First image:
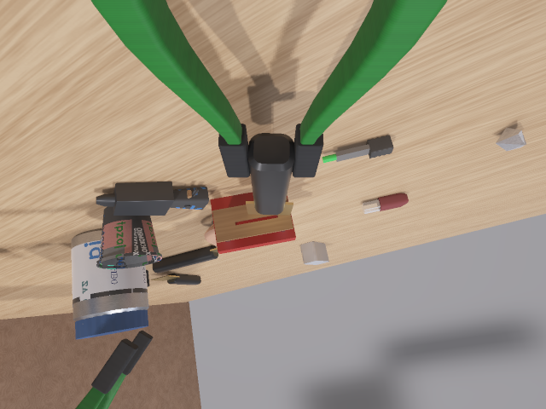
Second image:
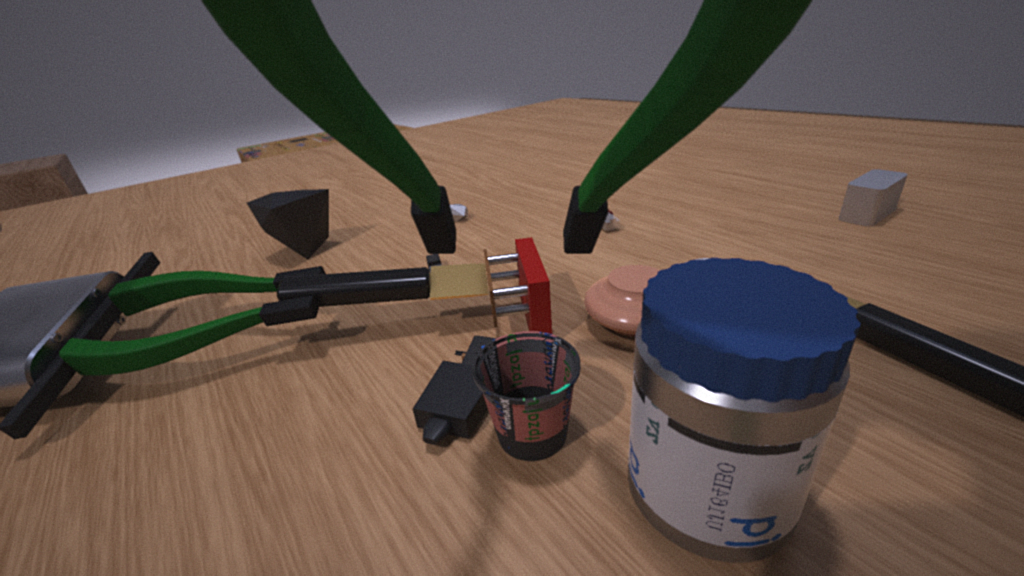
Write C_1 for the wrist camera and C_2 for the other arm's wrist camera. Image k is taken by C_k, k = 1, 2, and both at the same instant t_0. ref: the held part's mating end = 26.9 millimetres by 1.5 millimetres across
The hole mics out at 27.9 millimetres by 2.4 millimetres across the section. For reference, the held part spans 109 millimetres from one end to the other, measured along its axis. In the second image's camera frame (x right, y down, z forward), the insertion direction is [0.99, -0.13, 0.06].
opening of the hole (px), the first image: (256, 219)
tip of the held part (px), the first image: (269, 214)
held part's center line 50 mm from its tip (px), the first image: (269, 194)
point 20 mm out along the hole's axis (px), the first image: (255, 211)
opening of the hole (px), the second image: (488, 282)
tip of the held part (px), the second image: (486, 278)
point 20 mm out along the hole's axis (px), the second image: (450, 287)
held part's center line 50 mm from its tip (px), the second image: (395, 285)
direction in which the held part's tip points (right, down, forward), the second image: [0.99, -0.07, 0.09]
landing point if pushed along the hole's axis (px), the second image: (487, 278)
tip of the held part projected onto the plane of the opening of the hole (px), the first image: (269, 214)
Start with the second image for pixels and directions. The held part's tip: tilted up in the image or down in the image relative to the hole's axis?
down
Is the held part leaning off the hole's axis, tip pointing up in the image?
no
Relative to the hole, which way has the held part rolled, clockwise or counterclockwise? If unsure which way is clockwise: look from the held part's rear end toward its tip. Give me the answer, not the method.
clockwise
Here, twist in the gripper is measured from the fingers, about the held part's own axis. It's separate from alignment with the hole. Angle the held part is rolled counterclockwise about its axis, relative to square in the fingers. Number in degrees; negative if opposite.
-1
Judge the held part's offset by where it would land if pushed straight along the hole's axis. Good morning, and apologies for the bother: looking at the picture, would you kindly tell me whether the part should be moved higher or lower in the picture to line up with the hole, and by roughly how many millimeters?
Lower, by 2.3 mm
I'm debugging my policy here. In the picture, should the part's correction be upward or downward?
Downward
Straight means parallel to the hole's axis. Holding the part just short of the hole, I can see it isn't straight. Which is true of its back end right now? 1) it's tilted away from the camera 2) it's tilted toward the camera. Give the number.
2
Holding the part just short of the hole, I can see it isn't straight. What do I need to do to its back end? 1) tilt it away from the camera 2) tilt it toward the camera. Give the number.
1
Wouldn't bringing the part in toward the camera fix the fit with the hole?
Yes
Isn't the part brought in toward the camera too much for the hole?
No
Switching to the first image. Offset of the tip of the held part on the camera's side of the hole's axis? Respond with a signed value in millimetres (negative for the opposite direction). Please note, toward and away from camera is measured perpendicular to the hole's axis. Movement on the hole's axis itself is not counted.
-2.9
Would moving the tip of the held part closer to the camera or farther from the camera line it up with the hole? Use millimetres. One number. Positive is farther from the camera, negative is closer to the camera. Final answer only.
-2.9
